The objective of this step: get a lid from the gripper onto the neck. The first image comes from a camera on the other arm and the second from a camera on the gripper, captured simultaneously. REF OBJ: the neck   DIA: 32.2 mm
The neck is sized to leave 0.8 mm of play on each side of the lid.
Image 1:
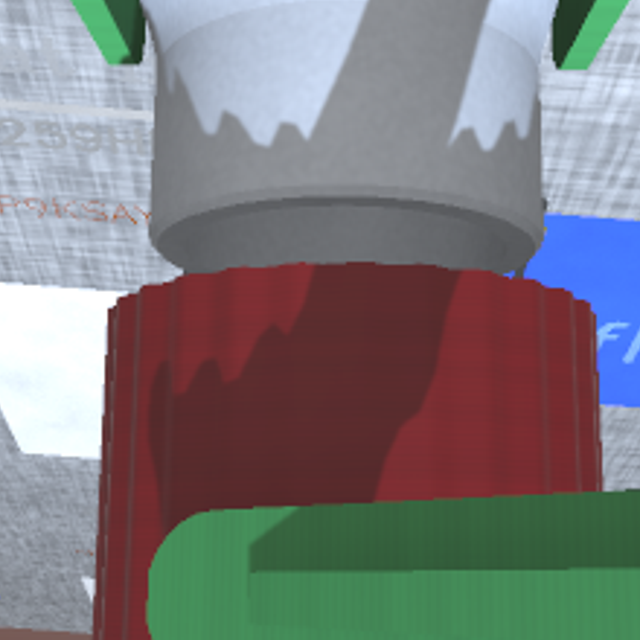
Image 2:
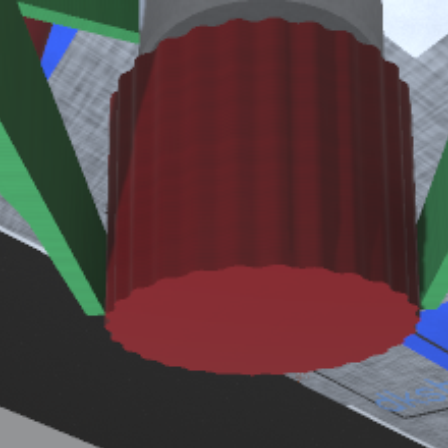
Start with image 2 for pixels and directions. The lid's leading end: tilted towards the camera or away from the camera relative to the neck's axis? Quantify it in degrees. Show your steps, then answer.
If it were straight, the lid would be seen about 58° from end-on
It's seen about 58° from end-on
Its back end leans 58 - 58 = 0°
=> 0°

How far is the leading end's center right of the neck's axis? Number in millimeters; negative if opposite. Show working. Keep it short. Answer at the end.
Leading end at (259, 121), neck at (261, 83)
Gap along the axis ≈ 6.0 mm
Pushed straight on, it lands at (259, 79)
Its miss has a component of 2.0 px left
Scale that way ≈ 7.6 px/mm
Offset = 2.0 / 7.6 = 0.3 mm
=> -0.3

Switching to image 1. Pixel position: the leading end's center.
(351, 323)

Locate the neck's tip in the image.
(345, 253)

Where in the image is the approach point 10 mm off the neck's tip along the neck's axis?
(344, 373)

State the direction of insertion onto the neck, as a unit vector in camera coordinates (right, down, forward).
[0.01, -0.98, 0.22]

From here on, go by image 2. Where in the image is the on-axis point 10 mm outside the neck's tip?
(261, 153)

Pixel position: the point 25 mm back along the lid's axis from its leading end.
(261, 304)

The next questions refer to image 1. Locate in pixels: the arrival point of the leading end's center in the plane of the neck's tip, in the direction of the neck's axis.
(351, 251)
